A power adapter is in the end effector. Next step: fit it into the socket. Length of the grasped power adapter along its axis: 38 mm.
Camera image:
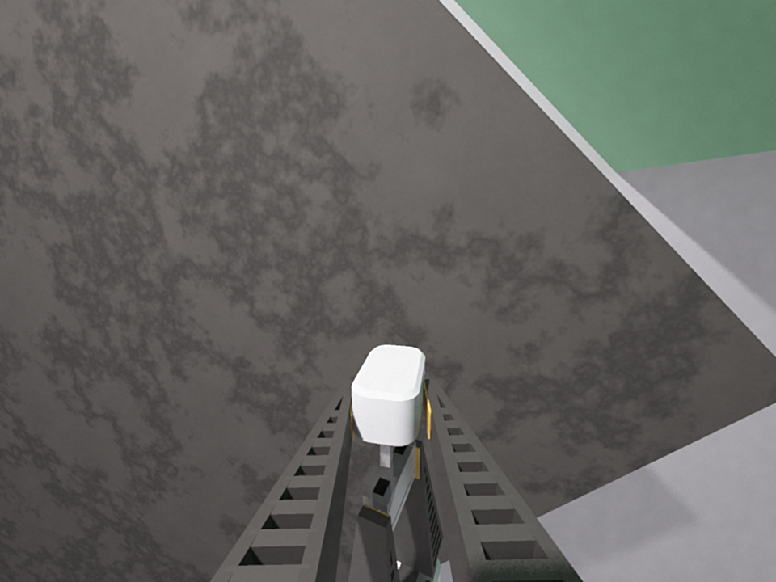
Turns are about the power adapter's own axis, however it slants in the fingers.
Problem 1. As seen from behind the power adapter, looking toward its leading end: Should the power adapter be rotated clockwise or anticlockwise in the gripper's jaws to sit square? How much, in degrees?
anticlockwise, 11°
